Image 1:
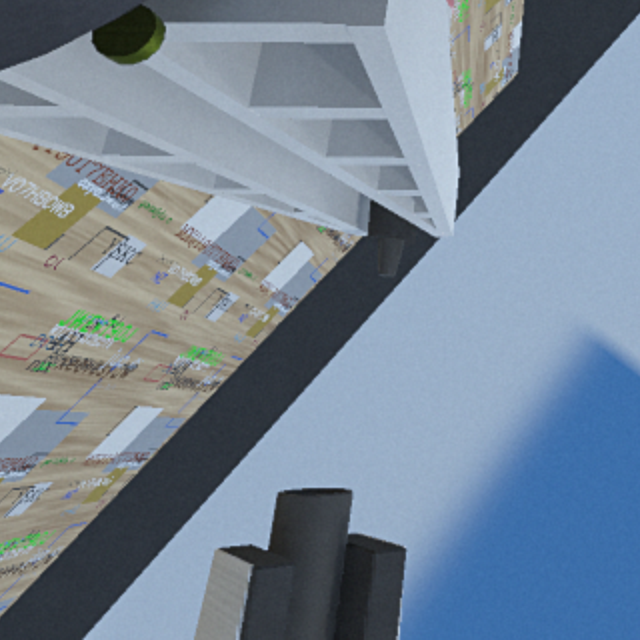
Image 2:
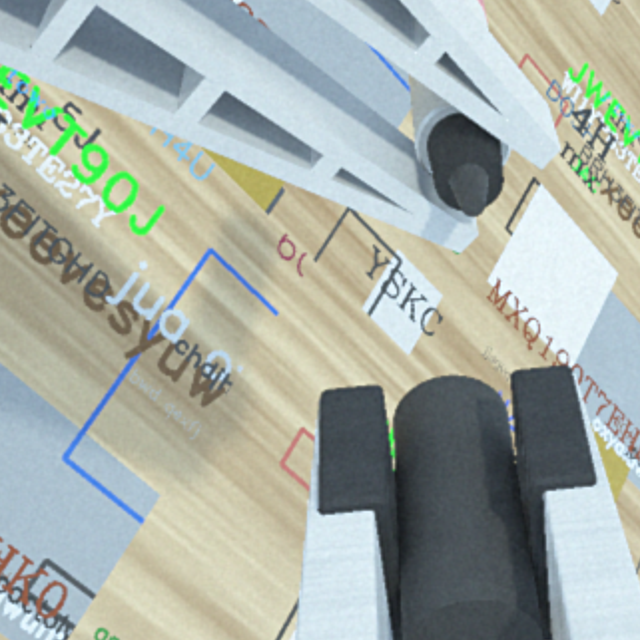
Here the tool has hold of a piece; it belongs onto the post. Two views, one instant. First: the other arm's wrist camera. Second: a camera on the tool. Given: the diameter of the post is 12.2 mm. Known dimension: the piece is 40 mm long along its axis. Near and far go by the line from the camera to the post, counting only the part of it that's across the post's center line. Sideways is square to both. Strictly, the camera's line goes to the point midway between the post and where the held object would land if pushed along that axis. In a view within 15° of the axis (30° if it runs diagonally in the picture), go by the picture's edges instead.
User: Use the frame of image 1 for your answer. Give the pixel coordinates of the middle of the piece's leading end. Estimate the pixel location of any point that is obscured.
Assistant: (316, 491)
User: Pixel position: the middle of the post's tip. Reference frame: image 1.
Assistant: (386, 275)
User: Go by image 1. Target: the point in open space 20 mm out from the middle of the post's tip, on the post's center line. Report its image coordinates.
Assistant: (375, 364)
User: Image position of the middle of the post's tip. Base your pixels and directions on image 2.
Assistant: (473, 206)
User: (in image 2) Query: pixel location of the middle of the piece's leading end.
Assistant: (450, 420)
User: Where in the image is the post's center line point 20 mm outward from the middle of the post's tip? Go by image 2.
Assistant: (483, 274)
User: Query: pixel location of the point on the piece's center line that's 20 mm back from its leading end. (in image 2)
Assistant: (461, 524)
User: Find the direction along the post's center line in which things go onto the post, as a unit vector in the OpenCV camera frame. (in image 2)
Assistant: [-0.10, -0.55, 0.83]
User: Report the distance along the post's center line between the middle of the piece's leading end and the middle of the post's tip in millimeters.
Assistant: 46 mm
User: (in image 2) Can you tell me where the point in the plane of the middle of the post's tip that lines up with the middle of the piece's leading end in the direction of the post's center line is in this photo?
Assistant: (432, 242)
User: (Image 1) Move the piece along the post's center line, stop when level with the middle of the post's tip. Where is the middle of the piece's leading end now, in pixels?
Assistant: (348, 274)
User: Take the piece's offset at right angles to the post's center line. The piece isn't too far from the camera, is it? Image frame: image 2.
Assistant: Yes, it is.
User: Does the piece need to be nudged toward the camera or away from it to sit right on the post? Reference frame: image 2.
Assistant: Toward it
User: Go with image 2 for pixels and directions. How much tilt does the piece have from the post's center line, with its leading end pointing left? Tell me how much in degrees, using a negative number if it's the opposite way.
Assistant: 0
